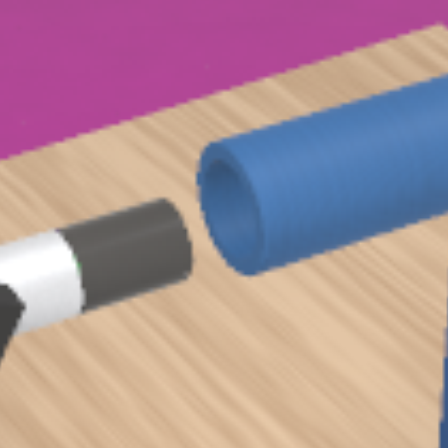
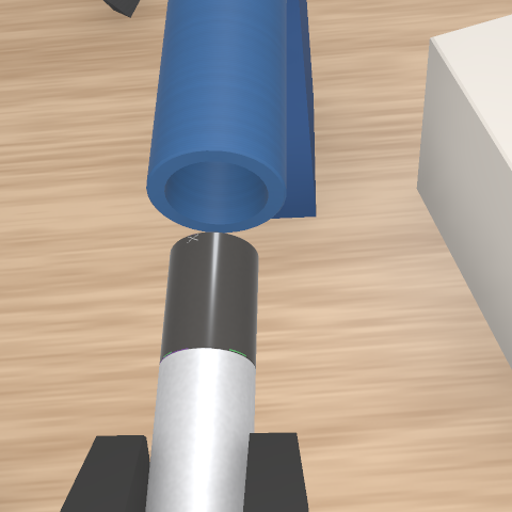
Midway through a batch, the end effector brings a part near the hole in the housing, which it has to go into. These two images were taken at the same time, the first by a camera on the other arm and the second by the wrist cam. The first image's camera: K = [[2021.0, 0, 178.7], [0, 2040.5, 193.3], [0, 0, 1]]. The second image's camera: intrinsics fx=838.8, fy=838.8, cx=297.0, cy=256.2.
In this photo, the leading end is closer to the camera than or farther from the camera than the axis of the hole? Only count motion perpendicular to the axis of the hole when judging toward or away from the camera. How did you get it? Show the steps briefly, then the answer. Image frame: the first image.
The first image: leading end at (174, 239), hole at (229, 210)
The second image: leading end at (214, 255), hole at (216, 194)
Let g be the gap along the axis, d the offset away from the first image's camera, and s the offset downward in the first image
s ≈ 1.9 mm
In the first image it looks 10.2 mm out along the axis: 0.91 g + 0.42 d = 10.2
In the second image it looks 0.3 mm across the axis (right is positive): -0.69 d + 0.73 s = 0.3
Solving: g = 10.5 mm, d = 1.6 mm
So: Farther
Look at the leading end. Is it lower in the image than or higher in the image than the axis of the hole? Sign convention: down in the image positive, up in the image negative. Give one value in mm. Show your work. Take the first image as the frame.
Leading end at (174, 239), hole at (229, 210)
Gap along the axis ≈ 10.5 mm
Pushed straight in, it lands at (229, 222)
Its miss has a component of 11.5 px down in the image
Scale that way ≈ 6.05 px/mm
Offset = 11.5 / 6.05 = 1.9 mm
So: 1.9
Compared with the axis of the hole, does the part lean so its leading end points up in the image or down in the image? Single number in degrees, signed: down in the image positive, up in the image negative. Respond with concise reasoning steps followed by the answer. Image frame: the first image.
Leading end at (174, 239)
20 mm back along its center line: (64, 272)
If it were straight, that would be at (64, 272)
The difference has a component of 0.2 px up in the image
At about 6.26 px/mm, that's 0.2 / 6.26 = 0.0 mm
Its tail end leans asin(0.0 / 20) = 0° that way
So: 0
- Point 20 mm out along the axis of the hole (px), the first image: (122, 242)
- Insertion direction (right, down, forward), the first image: [0.88, -0.26, 0.40]
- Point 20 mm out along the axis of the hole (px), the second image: (210, 298)
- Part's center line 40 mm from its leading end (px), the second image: (199, 502)
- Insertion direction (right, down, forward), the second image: [-0.01, -0.84, 0.55]
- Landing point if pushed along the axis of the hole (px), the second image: (217, 203)
